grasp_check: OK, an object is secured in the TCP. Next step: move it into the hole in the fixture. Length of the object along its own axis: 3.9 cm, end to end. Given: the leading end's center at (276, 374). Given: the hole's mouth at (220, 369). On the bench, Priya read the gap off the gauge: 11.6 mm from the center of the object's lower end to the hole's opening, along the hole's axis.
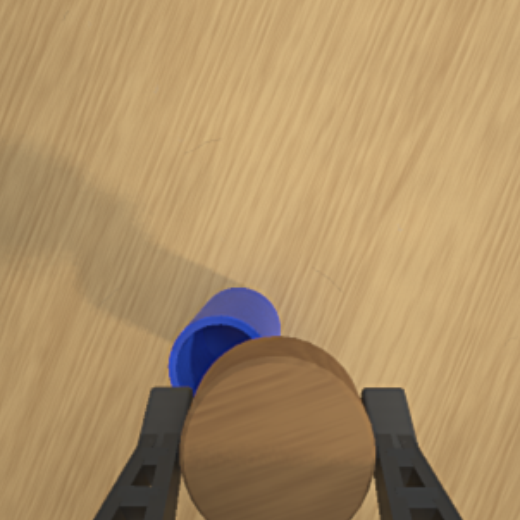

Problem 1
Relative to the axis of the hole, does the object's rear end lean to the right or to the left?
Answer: Right
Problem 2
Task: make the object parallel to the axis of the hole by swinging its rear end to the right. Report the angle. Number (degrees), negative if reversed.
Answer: -4
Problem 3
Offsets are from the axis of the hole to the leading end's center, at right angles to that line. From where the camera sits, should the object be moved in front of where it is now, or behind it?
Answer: behind
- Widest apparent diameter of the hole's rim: 92 px
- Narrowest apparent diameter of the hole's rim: 88 px
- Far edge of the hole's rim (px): (206, 412)
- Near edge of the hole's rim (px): (233, 326)
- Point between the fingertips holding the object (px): (277, 395)
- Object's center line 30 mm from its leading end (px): (277, 432)
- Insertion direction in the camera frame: [0.08, 0.00, 1.00]
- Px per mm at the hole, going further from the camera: 3.1
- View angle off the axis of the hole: 25 degrees
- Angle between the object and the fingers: 35 degrees
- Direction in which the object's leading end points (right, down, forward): [0.01, 0.00, 1.00]
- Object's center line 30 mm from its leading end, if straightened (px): (268, 432)
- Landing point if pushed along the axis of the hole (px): (279, 359)
